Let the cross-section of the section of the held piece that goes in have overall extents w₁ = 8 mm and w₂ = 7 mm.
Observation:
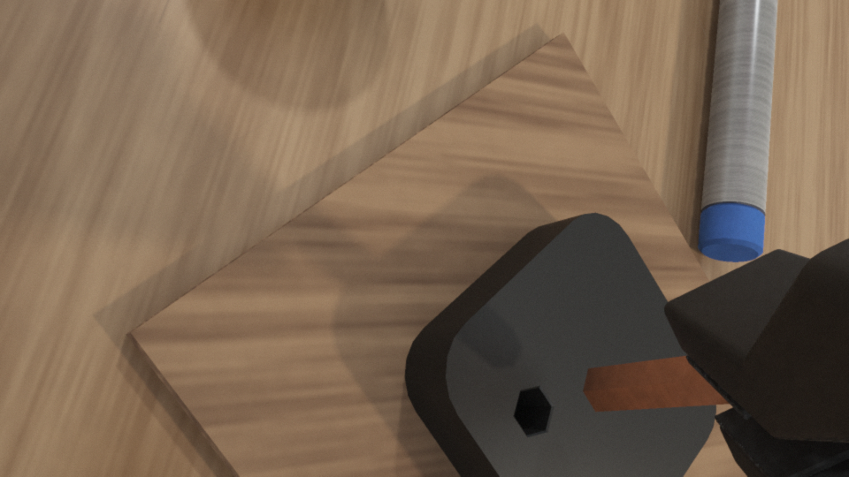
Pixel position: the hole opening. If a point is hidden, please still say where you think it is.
[534, 411]
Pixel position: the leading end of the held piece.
[598, 389]
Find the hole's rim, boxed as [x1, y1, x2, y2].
[515, 387, 552, 434]
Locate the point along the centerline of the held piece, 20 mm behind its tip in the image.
[701, 379]
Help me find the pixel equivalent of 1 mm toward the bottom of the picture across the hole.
5.9
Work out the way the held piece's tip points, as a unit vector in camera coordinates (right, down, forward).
[-0.52, 0.25, 0.81]
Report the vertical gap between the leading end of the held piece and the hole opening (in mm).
11 mm
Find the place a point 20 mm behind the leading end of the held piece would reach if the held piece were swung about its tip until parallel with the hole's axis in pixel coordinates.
[701, 391]
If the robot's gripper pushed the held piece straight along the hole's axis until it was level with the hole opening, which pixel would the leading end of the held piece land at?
[555, 388]
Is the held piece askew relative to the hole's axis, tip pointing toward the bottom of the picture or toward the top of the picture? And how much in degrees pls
Down, 4.8 degrees
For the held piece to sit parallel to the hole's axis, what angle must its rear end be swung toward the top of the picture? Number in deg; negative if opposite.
-4.8
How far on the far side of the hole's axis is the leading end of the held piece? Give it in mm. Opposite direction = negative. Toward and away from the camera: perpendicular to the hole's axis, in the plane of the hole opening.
+5
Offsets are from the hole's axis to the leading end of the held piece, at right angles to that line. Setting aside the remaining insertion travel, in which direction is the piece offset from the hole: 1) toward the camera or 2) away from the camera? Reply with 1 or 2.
2
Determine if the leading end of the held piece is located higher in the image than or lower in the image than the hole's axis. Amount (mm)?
Higher, 4 mm
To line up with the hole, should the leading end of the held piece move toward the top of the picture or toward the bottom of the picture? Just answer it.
Down
